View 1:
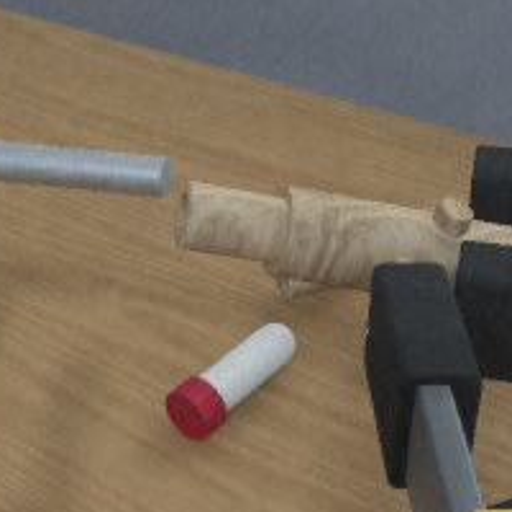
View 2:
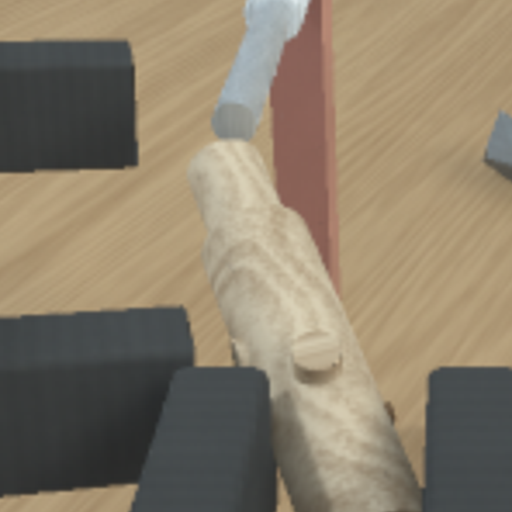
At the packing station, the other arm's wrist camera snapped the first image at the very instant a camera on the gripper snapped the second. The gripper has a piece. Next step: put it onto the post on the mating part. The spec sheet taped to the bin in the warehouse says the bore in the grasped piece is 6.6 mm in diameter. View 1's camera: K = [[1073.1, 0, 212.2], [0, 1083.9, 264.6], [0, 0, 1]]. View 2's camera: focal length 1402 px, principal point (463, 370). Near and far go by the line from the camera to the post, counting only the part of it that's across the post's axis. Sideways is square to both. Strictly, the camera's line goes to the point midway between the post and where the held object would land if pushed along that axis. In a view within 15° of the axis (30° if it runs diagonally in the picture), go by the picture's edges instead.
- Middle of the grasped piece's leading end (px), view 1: (181, 214)
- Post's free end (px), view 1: (166, 177)
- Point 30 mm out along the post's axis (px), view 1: (366, 197)
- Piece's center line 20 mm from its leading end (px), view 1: (305, 235)
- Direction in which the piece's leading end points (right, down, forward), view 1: [-0.95, -0.15, -0.26]
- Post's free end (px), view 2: (234, 123)
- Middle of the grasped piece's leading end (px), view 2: (224, 167)
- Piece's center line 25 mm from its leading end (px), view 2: (277, 300)
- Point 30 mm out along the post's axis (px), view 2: (198, 222)
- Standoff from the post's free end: 2 mm
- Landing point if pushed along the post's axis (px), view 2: (226, 160)
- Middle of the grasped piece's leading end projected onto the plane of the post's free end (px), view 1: (166, 212)

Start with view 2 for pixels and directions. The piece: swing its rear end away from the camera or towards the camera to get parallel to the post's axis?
Towards

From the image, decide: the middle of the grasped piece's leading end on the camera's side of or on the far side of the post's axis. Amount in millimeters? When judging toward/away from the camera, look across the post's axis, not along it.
5 mm to the far side

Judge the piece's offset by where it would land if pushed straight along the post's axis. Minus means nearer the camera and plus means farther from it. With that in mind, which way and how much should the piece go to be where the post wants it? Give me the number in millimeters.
-5 mm

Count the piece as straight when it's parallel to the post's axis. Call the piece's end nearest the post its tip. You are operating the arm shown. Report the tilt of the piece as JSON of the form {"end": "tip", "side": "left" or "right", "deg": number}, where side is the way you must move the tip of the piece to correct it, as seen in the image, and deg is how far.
{"end": "tip", "side": "right", "deg": 27.5}

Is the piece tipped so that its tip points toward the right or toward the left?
Its tip points toward the left.

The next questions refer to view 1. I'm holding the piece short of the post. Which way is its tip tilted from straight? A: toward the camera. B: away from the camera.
A

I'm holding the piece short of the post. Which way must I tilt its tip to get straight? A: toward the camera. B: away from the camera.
B

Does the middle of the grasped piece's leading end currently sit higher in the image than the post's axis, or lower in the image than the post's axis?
Lower

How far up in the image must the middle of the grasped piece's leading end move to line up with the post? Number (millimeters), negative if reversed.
5
